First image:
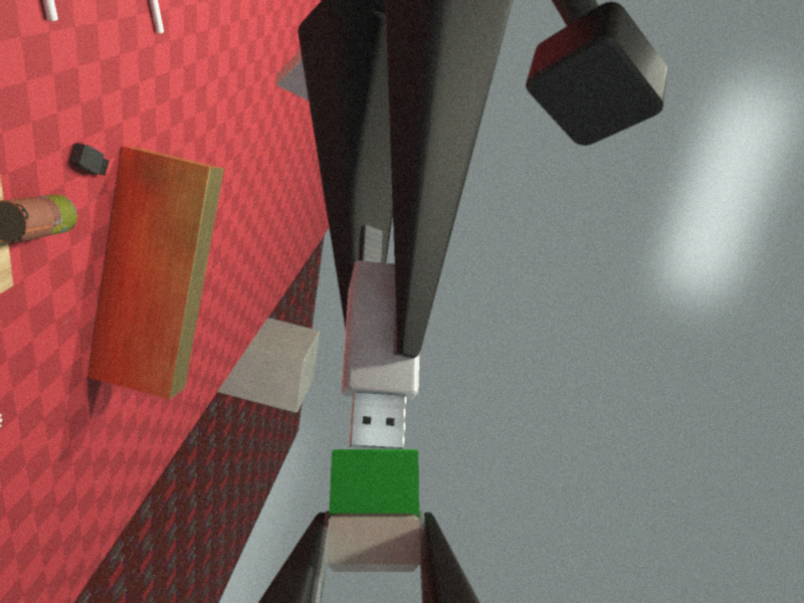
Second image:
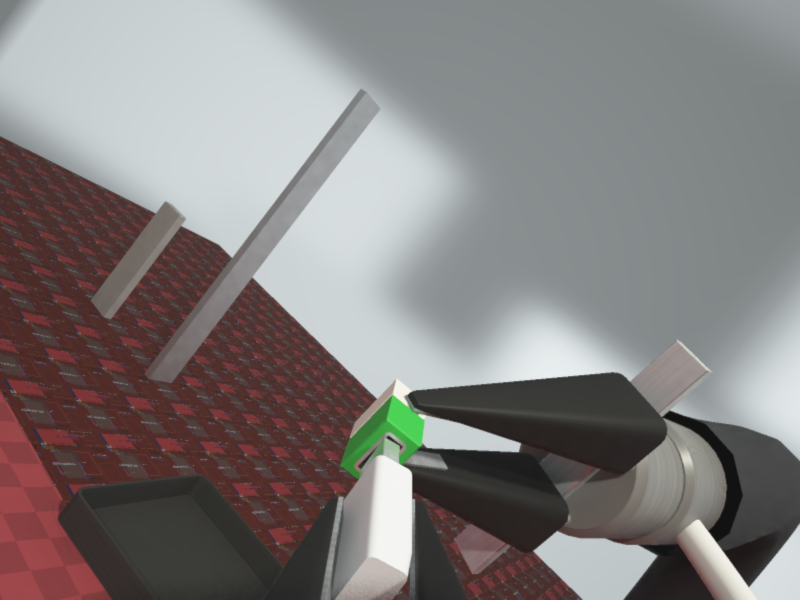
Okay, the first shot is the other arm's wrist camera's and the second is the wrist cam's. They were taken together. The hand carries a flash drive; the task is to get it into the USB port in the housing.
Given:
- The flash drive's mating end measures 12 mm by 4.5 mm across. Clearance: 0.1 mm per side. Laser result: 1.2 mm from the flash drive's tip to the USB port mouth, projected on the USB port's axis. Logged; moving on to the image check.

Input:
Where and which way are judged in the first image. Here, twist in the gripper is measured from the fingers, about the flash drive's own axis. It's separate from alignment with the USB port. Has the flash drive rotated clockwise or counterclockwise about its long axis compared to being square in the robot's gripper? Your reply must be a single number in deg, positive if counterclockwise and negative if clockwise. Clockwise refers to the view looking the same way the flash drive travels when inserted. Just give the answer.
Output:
-31

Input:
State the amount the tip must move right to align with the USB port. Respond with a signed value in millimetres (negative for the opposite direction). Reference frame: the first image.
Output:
0.0

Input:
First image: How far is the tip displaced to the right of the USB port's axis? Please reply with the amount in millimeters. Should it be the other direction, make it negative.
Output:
0.0

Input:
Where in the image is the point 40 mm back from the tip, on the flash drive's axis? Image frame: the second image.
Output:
(368, 580)

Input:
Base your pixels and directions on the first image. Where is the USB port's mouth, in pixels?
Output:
(375, 453)

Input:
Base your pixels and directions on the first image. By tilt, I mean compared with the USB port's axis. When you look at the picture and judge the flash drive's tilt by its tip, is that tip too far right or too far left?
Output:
The tip is too far left.

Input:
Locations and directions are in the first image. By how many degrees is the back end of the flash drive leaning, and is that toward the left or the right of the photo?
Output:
2°, toward the right.

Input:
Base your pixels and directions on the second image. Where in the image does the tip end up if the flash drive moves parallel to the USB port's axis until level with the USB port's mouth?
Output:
(379, 456)

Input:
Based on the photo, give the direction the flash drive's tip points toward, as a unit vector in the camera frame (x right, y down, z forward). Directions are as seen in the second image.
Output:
[0.02, -0.31, 0.95]

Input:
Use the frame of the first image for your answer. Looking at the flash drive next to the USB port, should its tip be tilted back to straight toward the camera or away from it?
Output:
Its tip should be tilted back toward the camera.

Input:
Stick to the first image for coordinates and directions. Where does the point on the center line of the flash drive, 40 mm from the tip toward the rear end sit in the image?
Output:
(384, 281)

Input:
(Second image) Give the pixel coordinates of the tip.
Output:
(379, 459)

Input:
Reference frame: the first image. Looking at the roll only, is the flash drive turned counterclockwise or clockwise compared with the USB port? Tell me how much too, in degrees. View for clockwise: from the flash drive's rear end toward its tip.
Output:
Counterclockwise, 8°

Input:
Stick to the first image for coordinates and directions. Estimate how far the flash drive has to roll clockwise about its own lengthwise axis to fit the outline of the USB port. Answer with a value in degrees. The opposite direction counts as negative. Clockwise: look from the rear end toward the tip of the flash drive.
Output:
8

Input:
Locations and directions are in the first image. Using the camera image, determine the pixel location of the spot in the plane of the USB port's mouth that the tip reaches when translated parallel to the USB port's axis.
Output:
(376, 453)

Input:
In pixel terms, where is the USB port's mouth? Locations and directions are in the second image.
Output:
(380, 456)

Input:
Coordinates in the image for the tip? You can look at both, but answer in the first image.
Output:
(376, 448)

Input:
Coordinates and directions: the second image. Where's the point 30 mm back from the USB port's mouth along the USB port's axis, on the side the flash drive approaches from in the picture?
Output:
(360, 537)
